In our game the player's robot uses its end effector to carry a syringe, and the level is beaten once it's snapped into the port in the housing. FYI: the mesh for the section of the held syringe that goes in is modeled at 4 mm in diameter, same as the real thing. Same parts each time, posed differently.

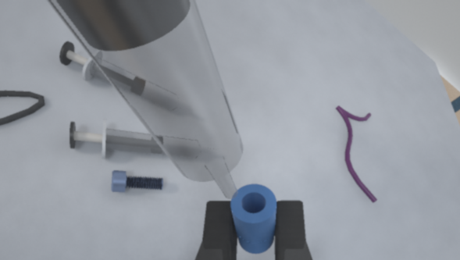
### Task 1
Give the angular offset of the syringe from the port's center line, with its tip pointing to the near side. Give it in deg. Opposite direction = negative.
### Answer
-3
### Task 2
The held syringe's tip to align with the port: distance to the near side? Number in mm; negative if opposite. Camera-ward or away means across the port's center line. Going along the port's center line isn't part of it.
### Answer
-4.3
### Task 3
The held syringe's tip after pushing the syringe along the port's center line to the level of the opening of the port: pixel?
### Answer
x=236, y=218

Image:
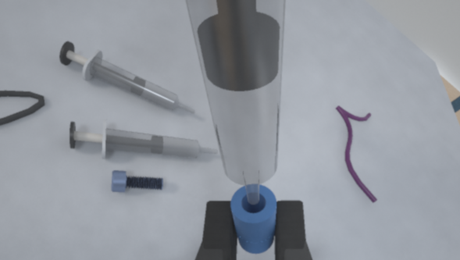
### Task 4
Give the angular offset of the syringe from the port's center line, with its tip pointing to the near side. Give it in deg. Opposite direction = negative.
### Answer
0
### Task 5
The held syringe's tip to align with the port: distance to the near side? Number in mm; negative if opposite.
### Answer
0.0
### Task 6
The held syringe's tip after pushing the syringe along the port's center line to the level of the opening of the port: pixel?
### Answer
x=253, y=202

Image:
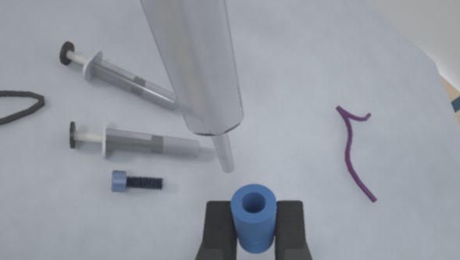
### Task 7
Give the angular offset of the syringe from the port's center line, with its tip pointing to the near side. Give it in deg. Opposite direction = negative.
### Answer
+7
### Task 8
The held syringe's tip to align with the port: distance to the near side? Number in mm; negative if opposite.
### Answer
+4.9
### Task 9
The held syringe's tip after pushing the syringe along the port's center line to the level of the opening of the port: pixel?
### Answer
x=232, y=190

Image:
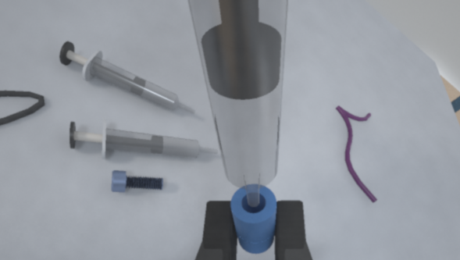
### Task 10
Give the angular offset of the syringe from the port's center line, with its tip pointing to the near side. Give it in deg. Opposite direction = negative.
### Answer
0
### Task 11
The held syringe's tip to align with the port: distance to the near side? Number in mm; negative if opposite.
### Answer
0.0
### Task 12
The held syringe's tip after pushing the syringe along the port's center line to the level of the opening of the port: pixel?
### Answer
x=253, y=202

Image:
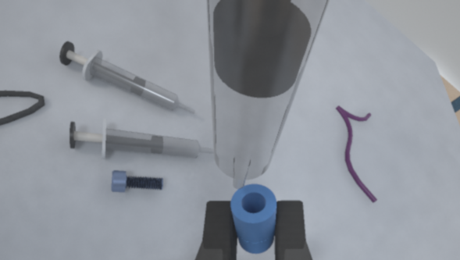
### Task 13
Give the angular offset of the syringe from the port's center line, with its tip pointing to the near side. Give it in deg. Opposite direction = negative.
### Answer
-12
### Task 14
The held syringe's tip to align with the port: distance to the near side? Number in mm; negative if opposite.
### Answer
+2.8
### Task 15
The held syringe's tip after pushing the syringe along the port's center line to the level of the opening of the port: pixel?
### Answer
x=240, y=195

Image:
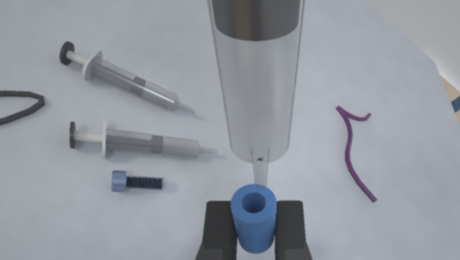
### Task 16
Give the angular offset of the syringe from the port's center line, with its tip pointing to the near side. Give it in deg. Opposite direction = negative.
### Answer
0
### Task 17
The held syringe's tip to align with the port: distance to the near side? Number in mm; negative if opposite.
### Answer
+0.5
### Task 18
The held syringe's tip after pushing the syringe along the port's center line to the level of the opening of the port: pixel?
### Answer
x=261, y=200

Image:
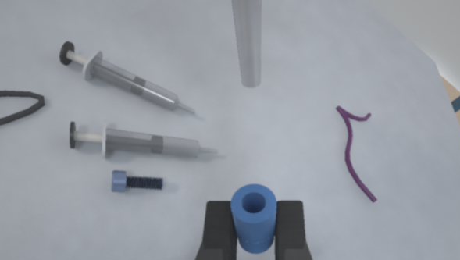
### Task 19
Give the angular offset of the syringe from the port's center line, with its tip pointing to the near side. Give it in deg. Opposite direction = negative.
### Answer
0
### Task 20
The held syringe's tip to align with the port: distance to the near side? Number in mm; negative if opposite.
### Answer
+1.1
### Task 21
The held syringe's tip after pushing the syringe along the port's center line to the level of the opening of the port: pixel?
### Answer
x=257, y=199

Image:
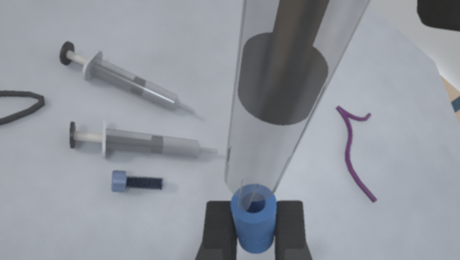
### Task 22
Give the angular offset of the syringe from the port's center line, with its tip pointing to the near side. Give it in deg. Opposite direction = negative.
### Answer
-7
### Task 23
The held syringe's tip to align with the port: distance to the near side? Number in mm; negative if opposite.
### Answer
-1.5
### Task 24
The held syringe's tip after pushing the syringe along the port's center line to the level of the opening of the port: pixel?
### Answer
x=243, y=208
